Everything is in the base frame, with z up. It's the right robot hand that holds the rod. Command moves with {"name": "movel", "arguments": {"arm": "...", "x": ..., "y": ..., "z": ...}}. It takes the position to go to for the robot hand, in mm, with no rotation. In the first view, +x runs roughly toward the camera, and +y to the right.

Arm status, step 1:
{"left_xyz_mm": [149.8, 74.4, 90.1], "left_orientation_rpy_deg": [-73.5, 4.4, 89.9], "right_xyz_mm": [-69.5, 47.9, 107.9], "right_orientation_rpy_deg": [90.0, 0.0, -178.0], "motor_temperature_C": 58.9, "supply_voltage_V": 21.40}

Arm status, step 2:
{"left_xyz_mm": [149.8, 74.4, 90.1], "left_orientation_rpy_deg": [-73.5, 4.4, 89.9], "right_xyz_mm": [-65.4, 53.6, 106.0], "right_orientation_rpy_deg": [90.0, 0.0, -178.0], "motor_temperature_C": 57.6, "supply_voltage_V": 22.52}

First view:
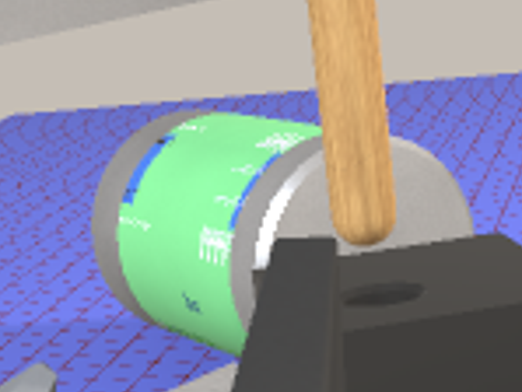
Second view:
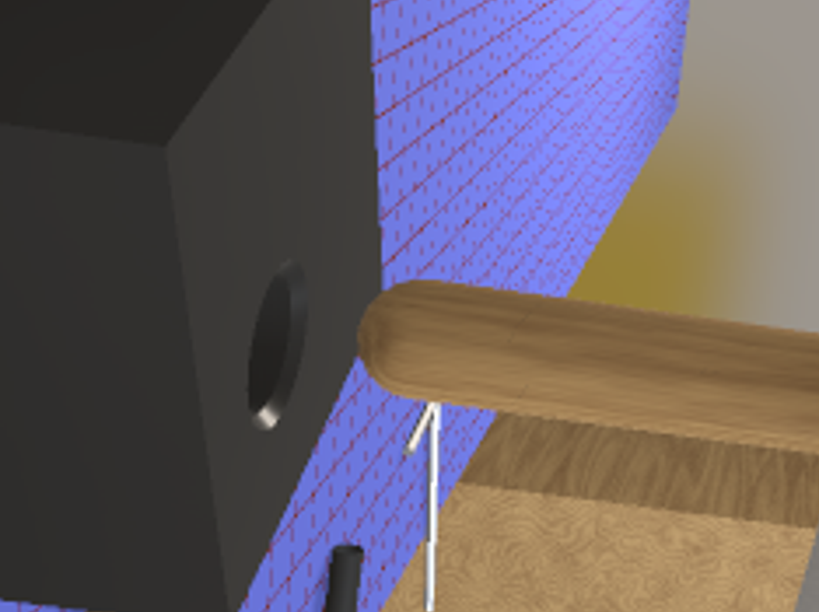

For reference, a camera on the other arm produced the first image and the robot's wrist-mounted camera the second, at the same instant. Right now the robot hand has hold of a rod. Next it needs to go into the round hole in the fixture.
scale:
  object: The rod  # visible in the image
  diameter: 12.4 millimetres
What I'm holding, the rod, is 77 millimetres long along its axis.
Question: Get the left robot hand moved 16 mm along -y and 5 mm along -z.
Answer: {"name": "movel", "arguments": {"arm": "left", "x": 149.8, "y": 58.4, "z": 85.1}}
